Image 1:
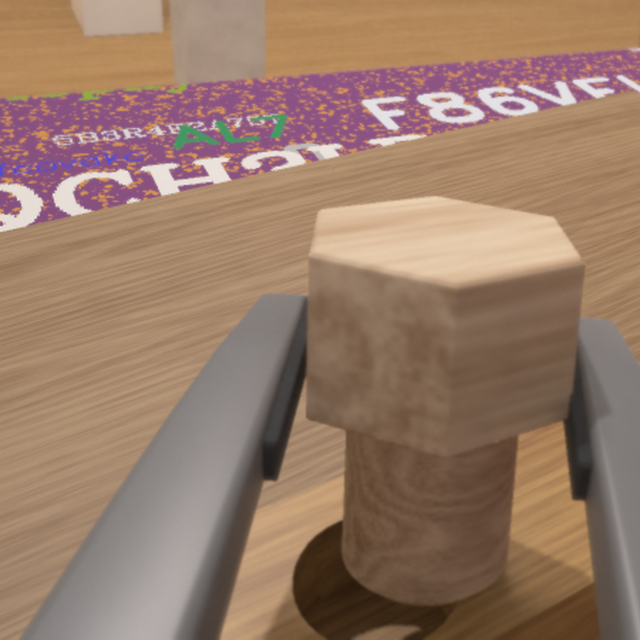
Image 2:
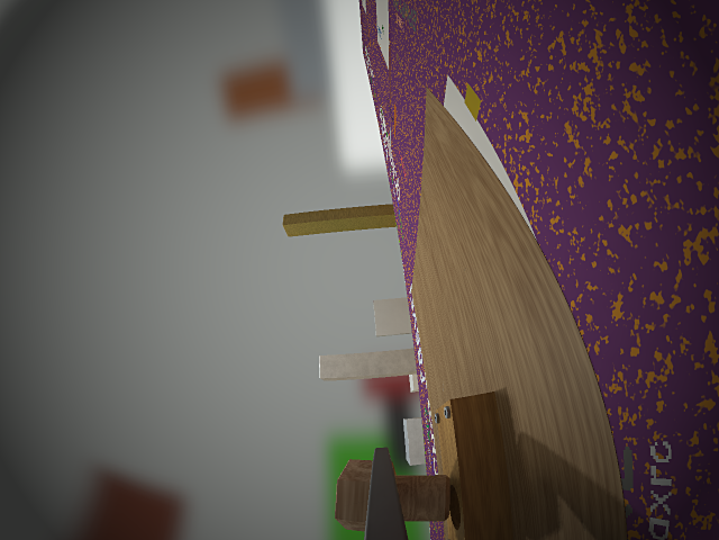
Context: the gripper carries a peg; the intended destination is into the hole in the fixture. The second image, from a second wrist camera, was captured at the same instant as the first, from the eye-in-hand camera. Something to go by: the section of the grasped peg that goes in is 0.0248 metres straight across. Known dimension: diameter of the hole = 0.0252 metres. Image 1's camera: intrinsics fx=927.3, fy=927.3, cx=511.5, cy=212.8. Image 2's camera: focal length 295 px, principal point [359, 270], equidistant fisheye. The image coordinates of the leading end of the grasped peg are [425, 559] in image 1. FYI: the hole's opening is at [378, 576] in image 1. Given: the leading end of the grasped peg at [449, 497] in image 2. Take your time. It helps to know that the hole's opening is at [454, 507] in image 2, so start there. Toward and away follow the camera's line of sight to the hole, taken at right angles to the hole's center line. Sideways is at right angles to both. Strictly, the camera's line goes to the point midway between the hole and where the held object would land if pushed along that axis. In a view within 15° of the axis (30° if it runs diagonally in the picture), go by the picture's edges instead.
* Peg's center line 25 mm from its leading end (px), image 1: [434, 409]
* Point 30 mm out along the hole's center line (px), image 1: [388, 422]
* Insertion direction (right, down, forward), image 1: [-0.11, 0.88, 0.47]
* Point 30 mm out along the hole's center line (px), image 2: [393, 516]
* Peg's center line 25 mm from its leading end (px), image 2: [398, 498]
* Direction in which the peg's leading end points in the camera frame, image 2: [0.96, -0.11, -0.25]
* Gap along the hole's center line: 0.0024 m
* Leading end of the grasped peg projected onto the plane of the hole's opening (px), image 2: [454, 496]
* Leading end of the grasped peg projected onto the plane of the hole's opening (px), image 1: [424, 570]
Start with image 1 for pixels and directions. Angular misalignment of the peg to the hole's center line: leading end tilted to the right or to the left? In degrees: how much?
1 degree right
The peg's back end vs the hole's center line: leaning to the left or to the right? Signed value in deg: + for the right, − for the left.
-1
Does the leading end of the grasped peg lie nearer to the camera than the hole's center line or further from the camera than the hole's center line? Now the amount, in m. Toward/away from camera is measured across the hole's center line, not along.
0.0015 m further
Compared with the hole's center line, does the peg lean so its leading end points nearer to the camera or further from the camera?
Nearer
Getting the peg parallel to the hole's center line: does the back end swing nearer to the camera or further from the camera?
Nearer
